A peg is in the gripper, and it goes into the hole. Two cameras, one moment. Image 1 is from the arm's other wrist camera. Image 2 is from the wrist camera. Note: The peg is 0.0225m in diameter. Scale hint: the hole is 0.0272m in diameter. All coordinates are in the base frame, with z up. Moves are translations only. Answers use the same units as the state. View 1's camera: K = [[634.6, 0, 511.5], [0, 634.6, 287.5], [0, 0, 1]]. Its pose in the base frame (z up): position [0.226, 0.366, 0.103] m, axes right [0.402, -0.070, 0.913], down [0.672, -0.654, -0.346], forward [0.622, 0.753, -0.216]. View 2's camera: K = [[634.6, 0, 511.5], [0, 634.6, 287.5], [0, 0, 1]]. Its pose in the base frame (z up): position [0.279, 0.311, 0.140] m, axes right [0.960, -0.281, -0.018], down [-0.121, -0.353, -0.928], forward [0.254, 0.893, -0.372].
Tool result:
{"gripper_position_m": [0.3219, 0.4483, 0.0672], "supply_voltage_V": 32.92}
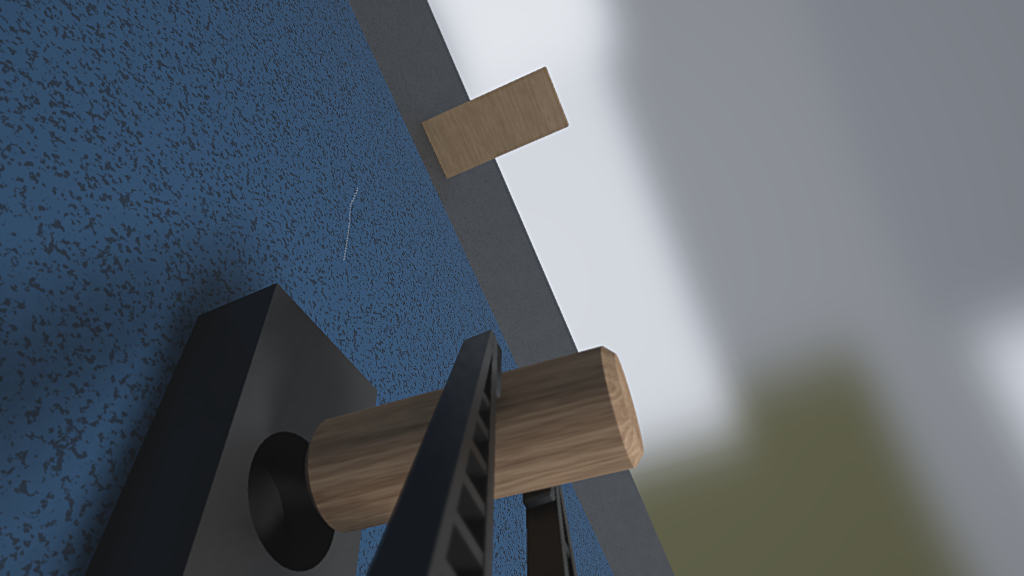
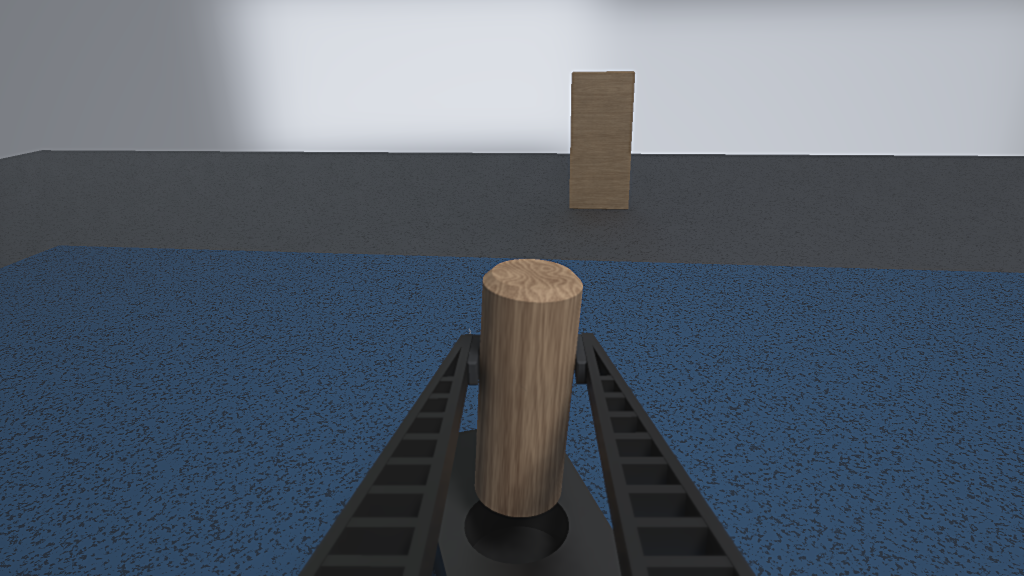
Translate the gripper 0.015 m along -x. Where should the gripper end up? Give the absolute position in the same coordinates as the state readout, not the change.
[0.3069, 0.4483, 0.0672]
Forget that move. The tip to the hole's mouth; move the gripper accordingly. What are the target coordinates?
[0.3204, 0.4445, 0.0605]
